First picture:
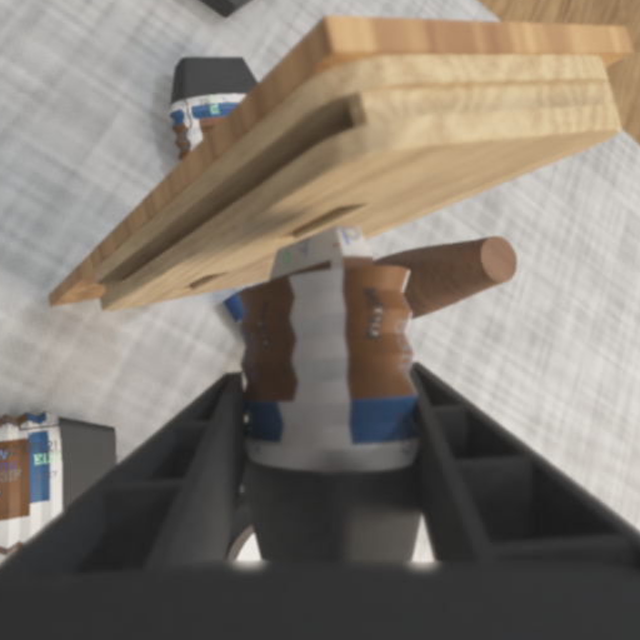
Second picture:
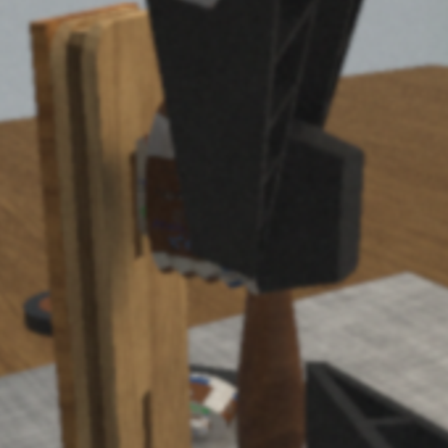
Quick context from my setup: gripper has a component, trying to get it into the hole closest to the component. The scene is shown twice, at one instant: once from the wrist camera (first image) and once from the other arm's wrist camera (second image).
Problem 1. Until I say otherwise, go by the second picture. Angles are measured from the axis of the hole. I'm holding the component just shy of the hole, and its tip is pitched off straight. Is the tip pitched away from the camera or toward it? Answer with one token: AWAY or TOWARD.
AWAY
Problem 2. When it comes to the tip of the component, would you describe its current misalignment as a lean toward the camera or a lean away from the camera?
Away
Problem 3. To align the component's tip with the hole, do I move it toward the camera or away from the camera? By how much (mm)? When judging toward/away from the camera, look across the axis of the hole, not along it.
Away, 7 mm
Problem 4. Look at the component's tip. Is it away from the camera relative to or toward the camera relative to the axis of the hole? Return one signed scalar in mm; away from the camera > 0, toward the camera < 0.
-7
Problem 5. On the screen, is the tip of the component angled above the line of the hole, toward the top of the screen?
Yes
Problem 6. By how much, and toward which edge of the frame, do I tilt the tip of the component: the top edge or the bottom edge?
5° toward the bottom edge
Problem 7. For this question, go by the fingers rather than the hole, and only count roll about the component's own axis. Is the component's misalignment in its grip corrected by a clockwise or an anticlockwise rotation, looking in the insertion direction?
Anticlockwise
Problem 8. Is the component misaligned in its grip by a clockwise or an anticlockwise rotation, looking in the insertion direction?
Clockwise
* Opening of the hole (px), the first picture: [314, 224]
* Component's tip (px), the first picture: [315, 239]
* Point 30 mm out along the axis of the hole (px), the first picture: [351, 381]
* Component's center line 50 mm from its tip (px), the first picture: [328, 541]
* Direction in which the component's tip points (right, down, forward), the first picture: [-0.06, -0.98, 0.17]
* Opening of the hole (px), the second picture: [137, 207]
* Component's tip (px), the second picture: [141, 182]
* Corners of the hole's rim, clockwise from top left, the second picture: [130, 155], [138, 150], [143, 256], [135, 263]
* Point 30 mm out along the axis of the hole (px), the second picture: [248, 215]
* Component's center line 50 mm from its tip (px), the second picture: [329, 212]
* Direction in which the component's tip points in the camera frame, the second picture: [-0.85, -0.15, 0.51]
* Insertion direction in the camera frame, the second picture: [-0.93, -0.06, 0.35]
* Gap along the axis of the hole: 4 mm
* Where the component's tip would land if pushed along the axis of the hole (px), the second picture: [127, 181]
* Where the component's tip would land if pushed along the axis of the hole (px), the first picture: [310, 218]
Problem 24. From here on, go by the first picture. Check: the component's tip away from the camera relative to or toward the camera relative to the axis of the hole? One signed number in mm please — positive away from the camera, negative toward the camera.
-10
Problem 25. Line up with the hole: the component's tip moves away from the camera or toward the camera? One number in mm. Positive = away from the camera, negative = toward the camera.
10
